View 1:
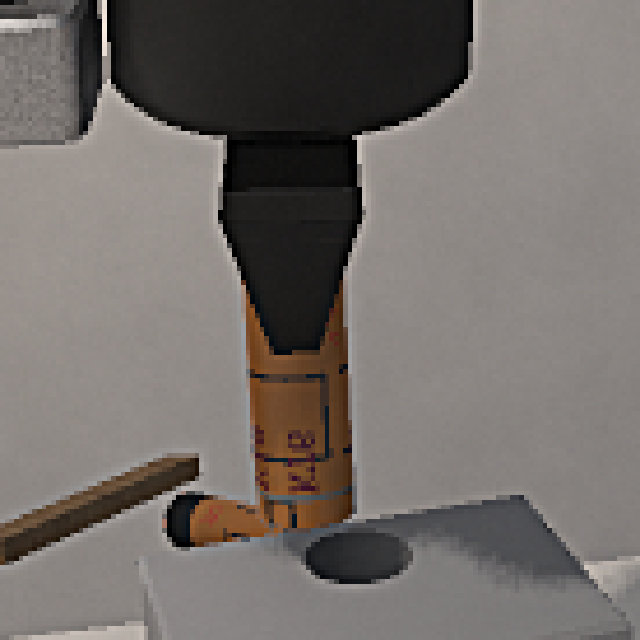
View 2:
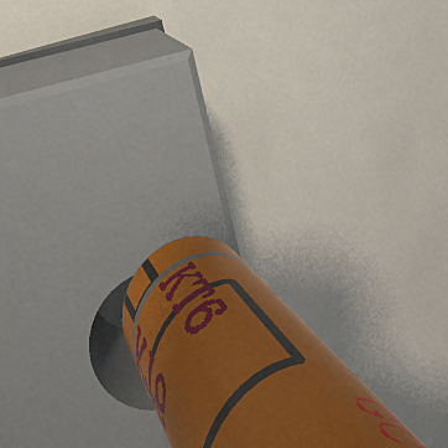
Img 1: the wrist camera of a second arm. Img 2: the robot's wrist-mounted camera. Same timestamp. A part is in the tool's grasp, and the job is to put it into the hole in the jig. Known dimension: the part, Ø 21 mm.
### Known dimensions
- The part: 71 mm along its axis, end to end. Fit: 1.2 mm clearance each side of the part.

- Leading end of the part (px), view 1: (307,513)
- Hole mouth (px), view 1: (357,556)
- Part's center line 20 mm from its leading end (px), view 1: (301,422)
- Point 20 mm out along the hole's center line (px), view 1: (354,472)
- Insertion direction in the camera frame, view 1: [-0.02, 0.90, 0.44]
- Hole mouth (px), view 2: (159,339)
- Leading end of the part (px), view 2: (188,304)
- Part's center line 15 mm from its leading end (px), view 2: (227,364)
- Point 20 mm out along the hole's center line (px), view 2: (181,428)
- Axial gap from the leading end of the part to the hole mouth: 9 mm
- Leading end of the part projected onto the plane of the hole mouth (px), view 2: (177,275)
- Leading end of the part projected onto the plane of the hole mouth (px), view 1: (309,551)
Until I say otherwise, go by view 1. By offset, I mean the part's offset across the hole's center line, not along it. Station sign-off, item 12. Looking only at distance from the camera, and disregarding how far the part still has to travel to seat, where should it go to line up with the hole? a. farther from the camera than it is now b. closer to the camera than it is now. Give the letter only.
b
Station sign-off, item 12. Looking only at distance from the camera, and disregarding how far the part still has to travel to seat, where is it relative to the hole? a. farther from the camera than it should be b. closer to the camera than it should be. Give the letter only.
a
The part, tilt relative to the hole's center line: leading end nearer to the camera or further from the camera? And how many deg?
Nearer, 9 deg
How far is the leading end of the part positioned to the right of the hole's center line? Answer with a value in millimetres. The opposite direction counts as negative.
-10
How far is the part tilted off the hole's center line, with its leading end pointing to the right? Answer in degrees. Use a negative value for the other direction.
1
